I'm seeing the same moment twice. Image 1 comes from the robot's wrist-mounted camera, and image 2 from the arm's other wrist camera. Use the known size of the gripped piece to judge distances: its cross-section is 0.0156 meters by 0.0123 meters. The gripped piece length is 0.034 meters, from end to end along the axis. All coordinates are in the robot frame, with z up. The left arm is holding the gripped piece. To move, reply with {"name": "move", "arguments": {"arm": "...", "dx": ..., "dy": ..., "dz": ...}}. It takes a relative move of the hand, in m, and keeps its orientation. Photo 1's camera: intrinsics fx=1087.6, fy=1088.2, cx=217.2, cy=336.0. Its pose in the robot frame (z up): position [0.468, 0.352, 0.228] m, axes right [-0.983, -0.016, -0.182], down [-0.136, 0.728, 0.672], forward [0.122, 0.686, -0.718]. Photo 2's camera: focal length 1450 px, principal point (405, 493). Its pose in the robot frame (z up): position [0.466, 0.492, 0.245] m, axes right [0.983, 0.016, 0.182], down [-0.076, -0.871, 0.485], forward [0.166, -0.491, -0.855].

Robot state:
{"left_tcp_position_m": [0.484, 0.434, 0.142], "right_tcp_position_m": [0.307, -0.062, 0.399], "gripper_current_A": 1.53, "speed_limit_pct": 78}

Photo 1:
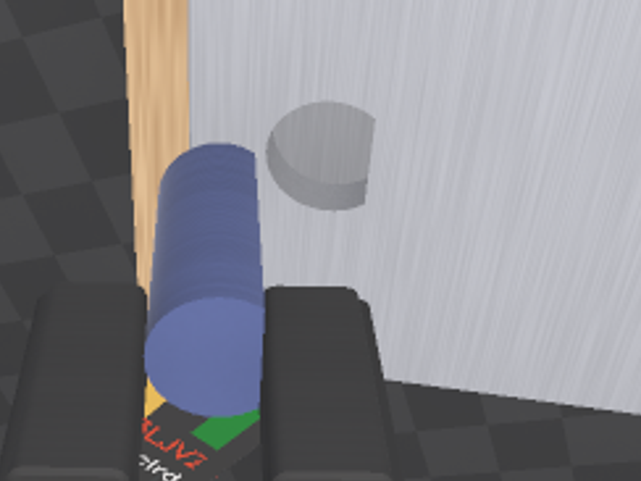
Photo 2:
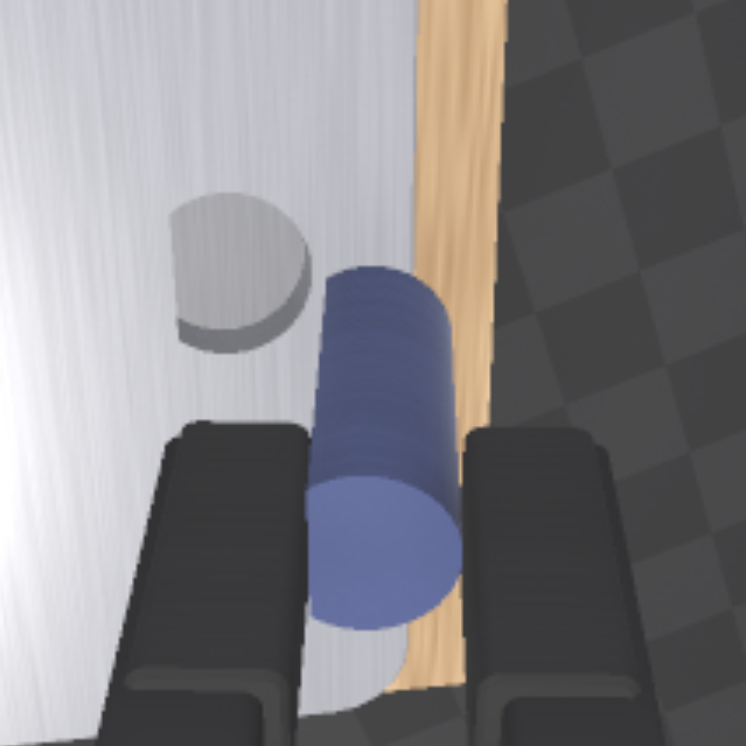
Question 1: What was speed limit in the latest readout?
78%

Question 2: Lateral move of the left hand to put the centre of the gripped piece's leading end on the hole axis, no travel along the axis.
{"name": "move", "arguments": {"arm": "left", "dx": -0.013, "dy": 0.002, "dz": 0.000}}

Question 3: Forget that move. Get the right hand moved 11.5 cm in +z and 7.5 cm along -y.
{"name": "move", "arguments": {"arm": "right", "dx": 0.000, "dy": -0.075, "dz": 0.115}}
